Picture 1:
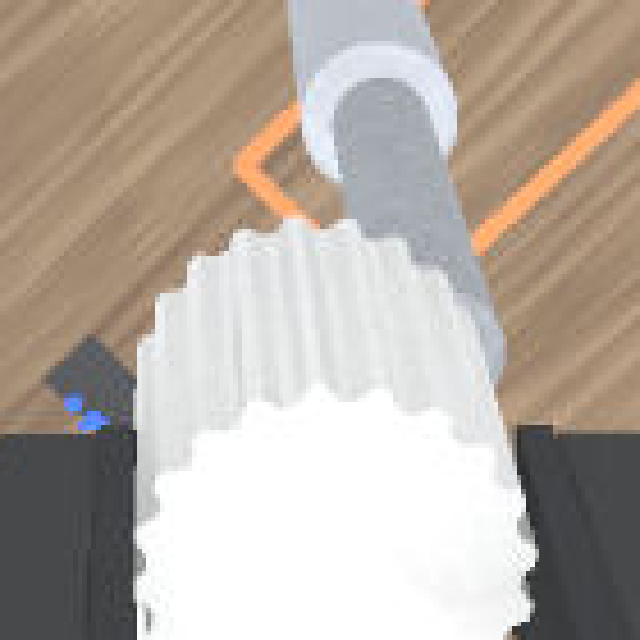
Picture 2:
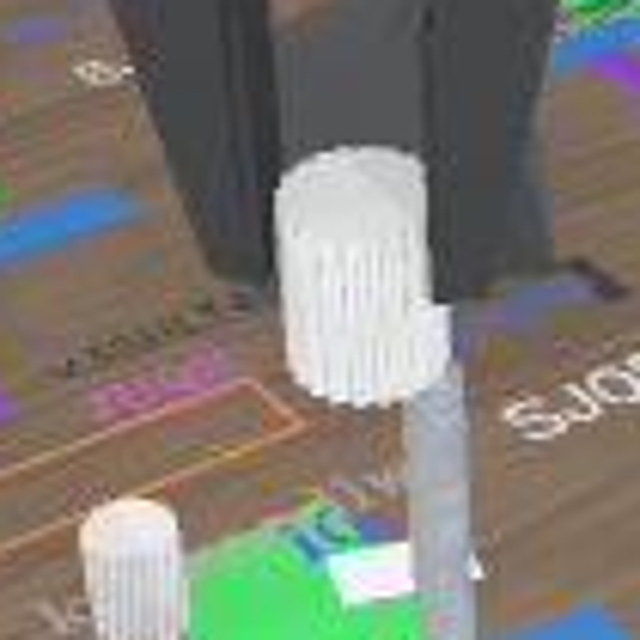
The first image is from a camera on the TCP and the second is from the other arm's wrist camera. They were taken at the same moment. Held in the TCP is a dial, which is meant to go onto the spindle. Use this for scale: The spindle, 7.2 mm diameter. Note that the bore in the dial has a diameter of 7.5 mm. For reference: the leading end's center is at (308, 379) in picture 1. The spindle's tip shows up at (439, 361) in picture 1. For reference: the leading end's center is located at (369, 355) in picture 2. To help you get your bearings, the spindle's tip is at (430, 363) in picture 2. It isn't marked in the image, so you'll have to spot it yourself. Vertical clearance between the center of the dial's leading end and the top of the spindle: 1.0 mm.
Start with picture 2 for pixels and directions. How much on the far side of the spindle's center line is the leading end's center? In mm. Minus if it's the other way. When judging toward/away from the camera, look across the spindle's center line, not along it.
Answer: 1
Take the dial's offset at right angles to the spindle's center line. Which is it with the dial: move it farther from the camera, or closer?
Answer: Move it closer to the camera, 1 mm.
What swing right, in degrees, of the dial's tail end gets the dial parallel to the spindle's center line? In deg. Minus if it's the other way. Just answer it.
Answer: 0
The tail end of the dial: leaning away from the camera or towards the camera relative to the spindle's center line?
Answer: Towards
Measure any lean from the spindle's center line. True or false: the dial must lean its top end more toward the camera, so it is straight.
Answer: False
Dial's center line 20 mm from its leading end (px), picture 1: (330, 549)
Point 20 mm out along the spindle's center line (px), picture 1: (471, 489)
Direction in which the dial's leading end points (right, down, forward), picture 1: [0.02, -0.33, 0.94]
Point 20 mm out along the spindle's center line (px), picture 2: (422, 209)
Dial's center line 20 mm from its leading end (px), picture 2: (358, 211)
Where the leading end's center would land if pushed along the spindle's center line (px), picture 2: (369, 362)
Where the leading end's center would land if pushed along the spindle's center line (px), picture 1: (308, 373)
